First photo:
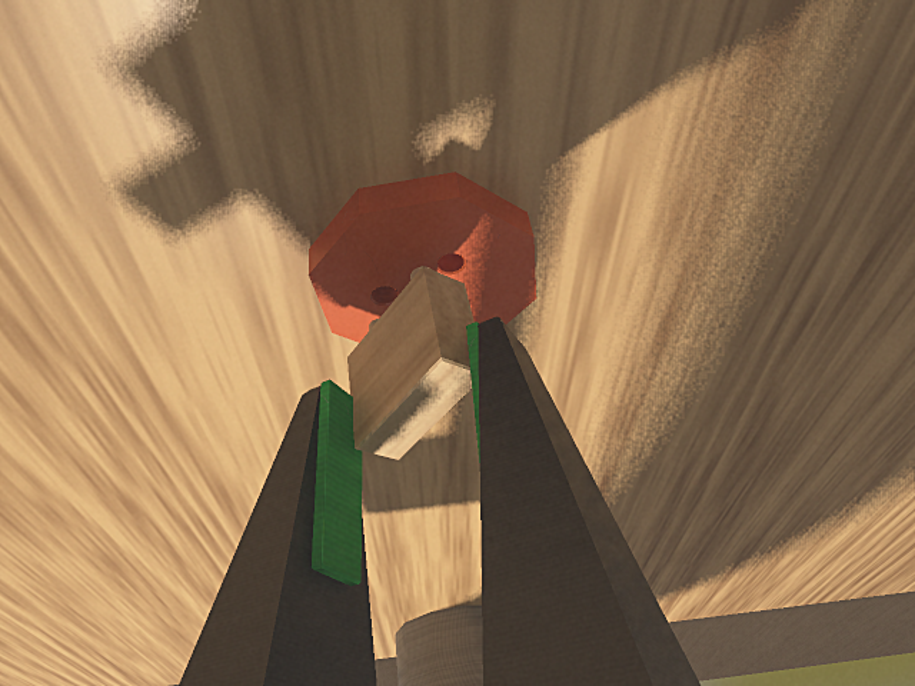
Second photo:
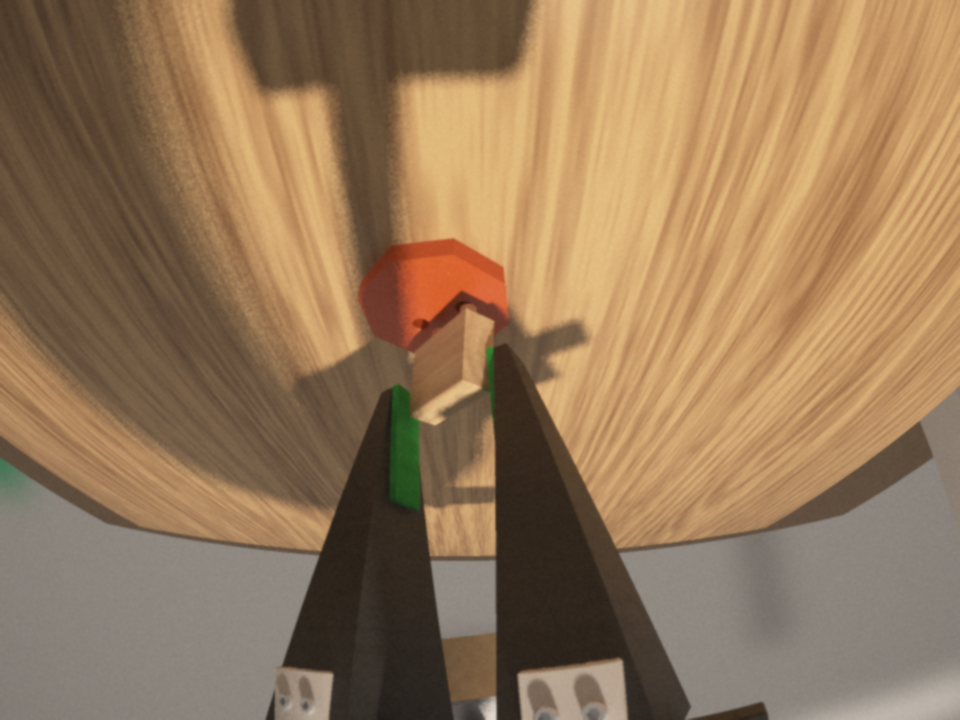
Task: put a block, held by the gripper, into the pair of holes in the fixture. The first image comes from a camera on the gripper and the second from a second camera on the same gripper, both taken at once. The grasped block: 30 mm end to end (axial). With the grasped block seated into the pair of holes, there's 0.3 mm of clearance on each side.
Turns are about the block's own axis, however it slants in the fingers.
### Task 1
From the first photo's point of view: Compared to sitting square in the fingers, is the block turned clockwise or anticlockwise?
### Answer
Anticlockwise
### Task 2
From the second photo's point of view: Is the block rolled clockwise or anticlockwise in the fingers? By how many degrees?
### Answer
24.7° anticlockwise
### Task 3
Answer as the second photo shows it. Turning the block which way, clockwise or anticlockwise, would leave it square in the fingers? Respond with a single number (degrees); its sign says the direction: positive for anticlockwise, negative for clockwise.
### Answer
-24.7
